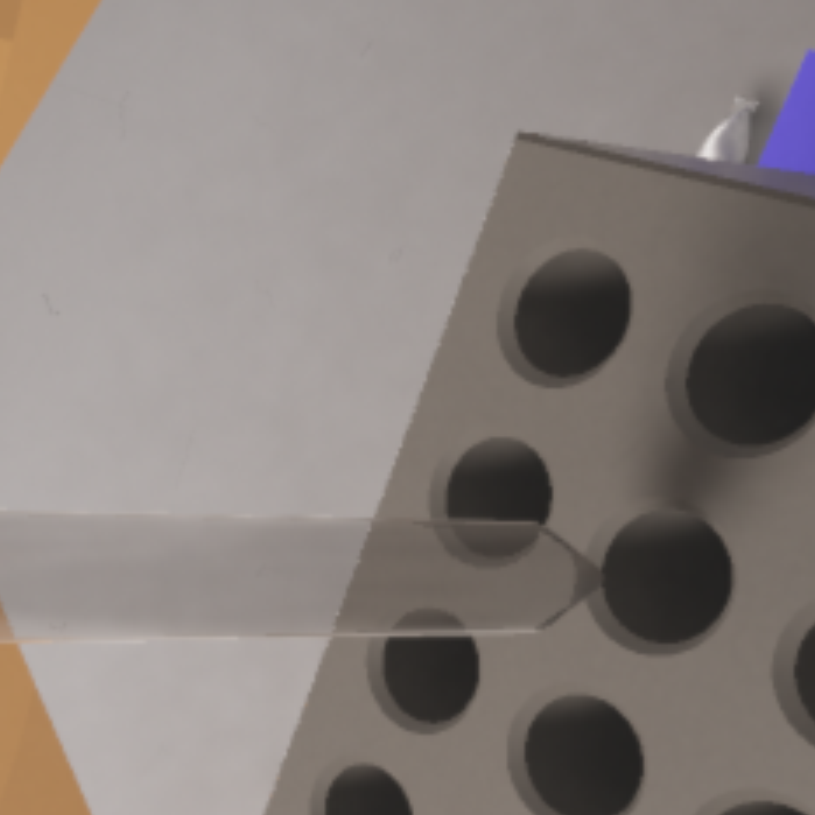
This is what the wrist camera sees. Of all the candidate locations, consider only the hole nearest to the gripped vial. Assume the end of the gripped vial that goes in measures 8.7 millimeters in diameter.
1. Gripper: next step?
Swing the gripped vial's tail end 2° away from the viewer, pivoting on its tip. Move the gripped vial 1 mm toward the viewer. Then push it straight in.
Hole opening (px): (656, 576)
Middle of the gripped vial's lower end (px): (589, 577)
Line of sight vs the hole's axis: 36°
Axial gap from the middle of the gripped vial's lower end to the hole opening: 6 mm
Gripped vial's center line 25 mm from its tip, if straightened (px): (347, 575)
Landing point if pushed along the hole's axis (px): (642, 577)
